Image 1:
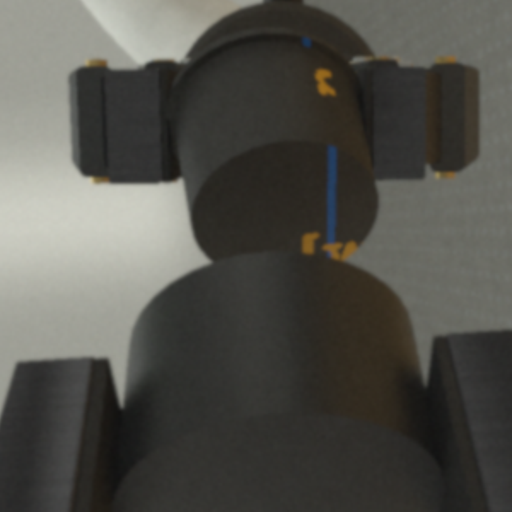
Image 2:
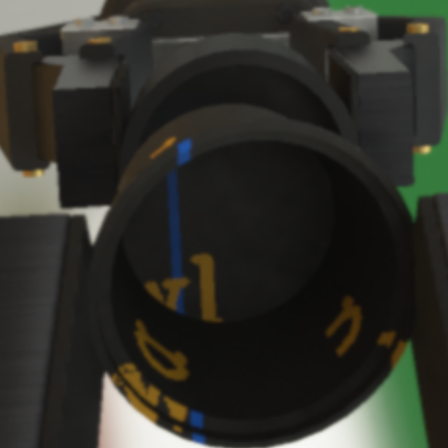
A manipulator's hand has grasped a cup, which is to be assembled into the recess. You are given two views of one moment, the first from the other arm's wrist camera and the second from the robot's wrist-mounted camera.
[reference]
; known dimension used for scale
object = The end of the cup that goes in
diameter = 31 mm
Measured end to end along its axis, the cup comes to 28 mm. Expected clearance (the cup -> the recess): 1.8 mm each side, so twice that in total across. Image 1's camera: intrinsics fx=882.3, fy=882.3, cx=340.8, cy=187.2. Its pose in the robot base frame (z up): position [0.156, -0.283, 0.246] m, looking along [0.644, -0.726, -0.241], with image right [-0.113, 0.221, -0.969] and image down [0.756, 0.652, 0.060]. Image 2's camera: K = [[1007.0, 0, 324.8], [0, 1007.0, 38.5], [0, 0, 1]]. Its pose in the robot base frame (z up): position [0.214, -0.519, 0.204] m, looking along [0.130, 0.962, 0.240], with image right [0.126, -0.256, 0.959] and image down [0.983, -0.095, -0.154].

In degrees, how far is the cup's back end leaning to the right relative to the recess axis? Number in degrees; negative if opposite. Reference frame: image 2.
5

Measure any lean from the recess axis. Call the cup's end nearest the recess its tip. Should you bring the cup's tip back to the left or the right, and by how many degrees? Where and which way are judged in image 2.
The right, 5°
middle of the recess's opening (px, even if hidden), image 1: [273, 351]
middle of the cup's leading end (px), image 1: [286, 215]
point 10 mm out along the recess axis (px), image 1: [271, 298]
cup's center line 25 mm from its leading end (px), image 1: [268, 124]
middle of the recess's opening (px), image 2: [242, 169]
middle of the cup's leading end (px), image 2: [229, 216]
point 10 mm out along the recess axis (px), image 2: [245, 184]
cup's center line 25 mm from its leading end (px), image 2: [256, 278]
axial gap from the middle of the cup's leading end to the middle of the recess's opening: 27.3 mm
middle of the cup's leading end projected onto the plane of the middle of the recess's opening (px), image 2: [222, 168]
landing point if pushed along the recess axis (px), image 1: [296, 348]

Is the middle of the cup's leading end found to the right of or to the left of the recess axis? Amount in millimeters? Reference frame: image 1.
right, 3.1 mm

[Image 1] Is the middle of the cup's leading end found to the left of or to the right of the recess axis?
right
